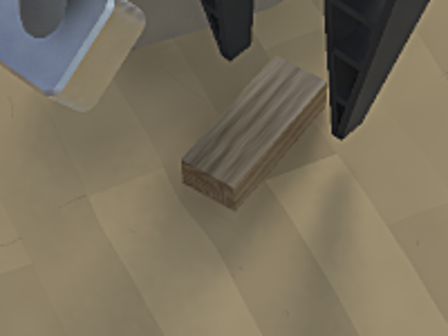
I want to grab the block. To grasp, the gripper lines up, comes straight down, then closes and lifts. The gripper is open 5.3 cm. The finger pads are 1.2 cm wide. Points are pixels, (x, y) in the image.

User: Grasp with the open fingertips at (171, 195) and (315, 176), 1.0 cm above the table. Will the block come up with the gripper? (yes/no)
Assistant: no
